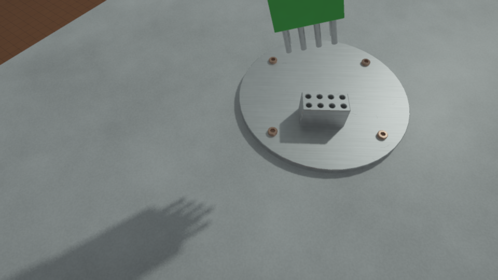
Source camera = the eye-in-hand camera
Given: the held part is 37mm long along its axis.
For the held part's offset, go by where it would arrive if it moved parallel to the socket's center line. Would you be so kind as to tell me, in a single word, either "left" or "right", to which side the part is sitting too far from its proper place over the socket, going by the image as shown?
left

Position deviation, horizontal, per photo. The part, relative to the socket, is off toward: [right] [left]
Left

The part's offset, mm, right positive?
-11.0 mm

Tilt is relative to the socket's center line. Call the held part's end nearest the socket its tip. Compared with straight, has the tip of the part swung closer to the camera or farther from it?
closer

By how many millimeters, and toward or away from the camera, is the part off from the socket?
6.1 mm toward the camera.

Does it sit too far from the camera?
No.

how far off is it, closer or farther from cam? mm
closer, 6.1 mm

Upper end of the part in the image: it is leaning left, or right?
left

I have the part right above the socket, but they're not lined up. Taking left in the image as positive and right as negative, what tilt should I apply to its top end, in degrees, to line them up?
-16°
